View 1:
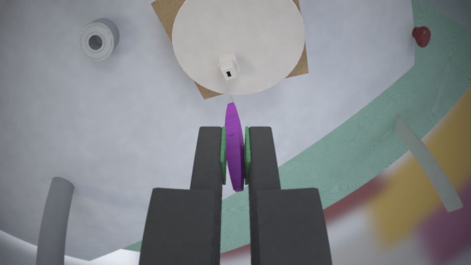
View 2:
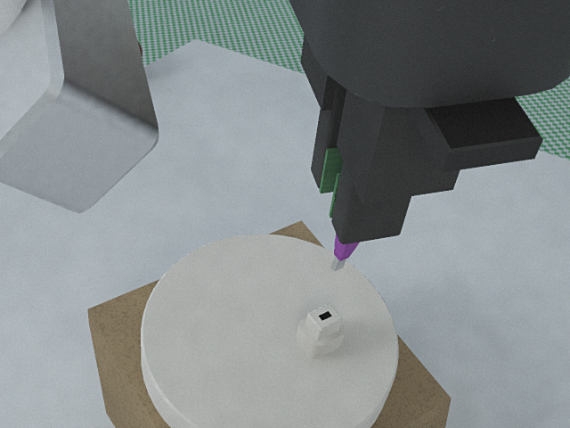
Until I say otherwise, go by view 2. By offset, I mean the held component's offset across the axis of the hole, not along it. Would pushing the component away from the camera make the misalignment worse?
Yes
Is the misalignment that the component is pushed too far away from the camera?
Yes
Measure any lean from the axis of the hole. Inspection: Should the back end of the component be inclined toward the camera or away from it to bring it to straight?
The back end should be inclined 5° toward the camera.
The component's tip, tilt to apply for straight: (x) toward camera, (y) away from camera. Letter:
y
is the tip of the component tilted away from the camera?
no
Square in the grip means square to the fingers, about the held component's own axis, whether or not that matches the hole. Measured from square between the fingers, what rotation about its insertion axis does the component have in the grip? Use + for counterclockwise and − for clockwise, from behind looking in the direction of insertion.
19°
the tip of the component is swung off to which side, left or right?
left
